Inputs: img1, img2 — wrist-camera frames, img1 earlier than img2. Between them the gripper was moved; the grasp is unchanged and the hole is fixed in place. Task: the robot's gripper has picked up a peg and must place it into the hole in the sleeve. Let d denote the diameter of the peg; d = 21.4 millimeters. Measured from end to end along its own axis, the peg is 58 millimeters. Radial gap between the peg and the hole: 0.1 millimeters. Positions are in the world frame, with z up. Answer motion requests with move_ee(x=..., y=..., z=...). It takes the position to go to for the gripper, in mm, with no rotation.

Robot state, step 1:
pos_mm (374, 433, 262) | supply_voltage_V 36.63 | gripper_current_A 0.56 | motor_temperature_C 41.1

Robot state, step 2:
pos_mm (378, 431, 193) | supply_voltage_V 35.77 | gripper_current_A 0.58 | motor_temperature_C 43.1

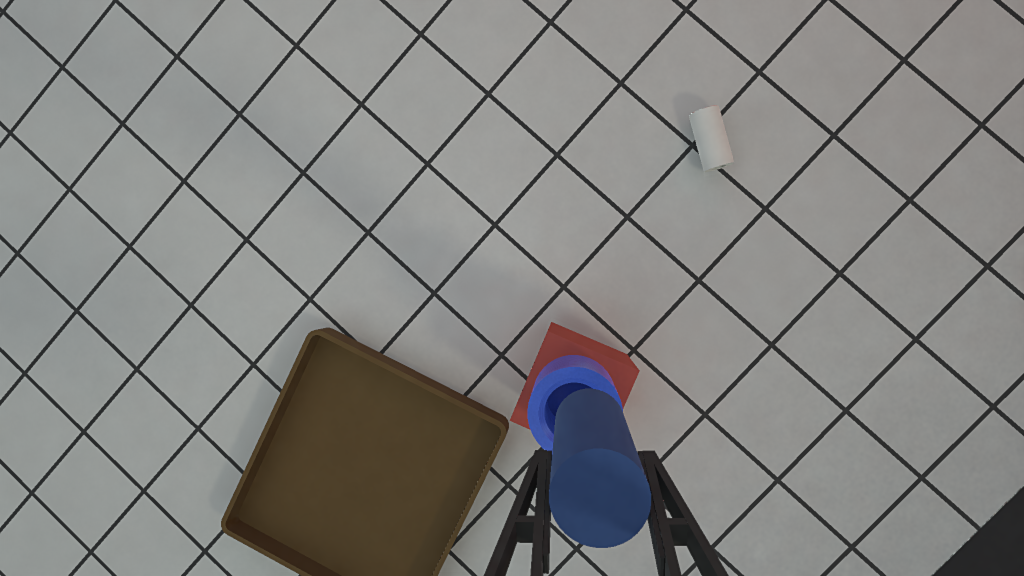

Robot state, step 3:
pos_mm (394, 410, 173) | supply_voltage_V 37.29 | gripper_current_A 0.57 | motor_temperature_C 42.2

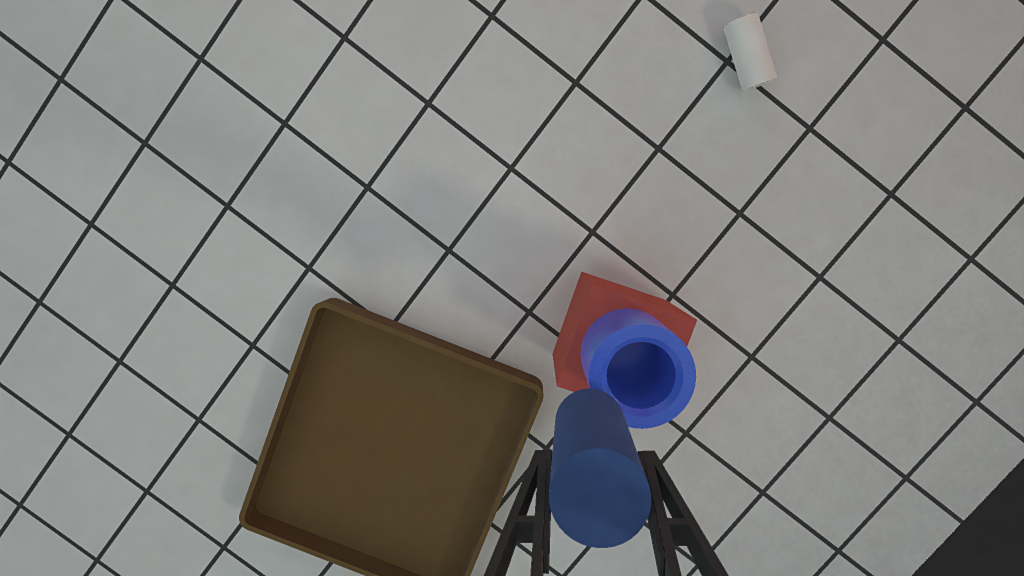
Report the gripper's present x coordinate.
394 mm
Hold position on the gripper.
move_ee(x=394, y=410, z=173)
